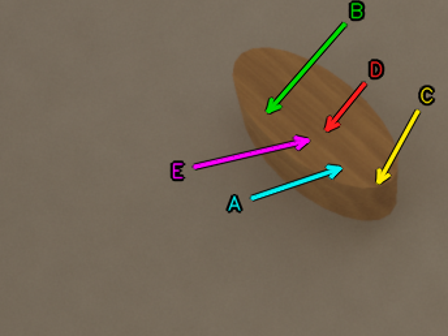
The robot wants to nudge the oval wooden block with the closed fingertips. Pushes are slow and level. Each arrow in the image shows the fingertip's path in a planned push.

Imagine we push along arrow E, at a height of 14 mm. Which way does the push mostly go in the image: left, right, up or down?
right

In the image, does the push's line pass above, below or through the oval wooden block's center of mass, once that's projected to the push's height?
Through it

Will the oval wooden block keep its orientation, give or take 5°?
Yes.
